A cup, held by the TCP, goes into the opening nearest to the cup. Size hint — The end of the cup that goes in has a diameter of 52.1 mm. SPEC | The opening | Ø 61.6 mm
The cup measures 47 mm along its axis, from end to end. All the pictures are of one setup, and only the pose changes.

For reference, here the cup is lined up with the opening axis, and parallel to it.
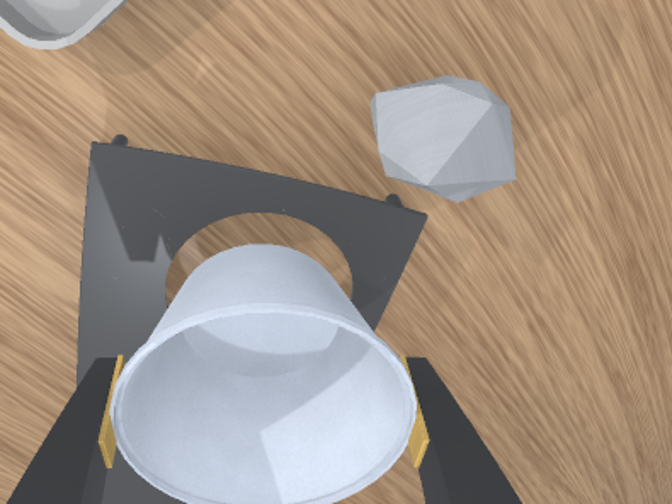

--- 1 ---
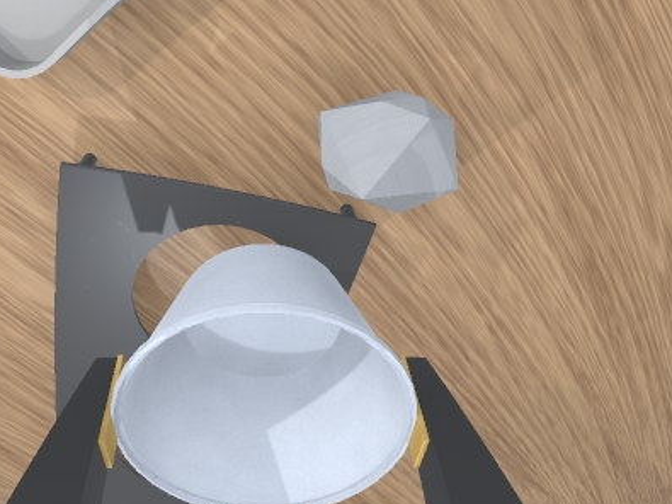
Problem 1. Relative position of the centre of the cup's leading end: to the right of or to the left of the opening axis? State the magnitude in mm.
Right, 14.0 mm
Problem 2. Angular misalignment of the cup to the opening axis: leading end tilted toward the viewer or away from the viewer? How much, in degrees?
0°

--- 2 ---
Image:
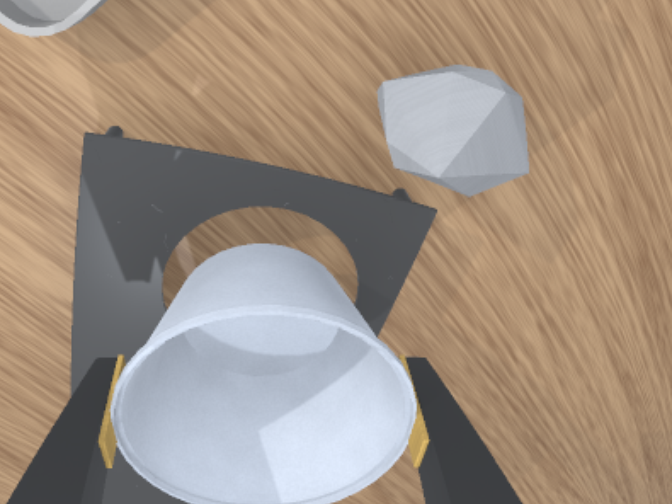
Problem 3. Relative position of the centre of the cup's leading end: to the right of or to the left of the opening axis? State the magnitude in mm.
Left, 0.2 mm
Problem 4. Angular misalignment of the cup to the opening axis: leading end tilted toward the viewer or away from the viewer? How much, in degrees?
Toward, 1°
